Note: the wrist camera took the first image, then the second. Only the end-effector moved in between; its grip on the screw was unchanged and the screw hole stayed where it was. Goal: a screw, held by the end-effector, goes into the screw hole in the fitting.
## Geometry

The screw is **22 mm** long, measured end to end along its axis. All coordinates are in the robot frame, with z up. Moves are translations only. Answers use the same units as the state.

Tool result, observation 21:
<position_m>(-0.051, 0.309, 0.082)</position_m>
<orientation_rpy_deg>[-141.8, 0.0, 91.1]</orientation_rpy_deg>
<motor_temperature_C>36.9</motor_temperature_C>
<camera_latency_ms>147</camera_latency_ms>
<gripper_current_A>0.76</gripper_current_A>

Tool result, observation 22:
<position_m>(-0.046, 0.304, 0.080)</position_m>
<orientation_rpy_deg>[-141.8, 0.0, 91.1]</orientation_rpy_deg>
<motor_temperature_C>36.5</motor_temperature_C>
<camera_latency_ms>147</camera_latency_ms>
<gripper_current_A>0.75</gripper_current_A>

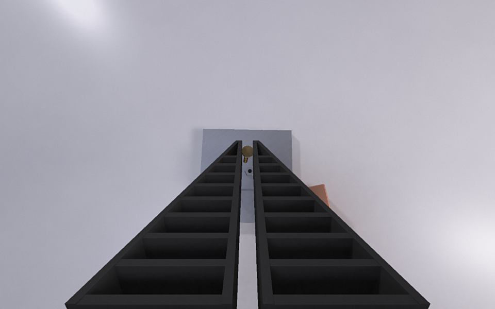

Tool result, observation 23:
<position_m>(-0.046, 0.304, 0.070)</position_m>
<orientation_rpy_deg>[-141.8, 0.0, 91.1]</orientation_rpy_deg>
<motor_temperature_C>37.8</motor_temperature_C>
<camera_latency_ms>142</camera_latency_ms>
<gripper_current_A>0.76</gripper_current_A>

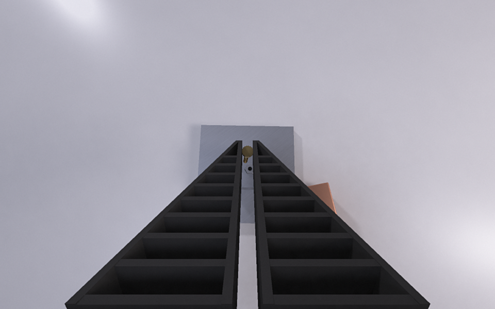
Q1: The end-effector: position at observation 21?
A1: (-0.051, 0.309, 0.082)
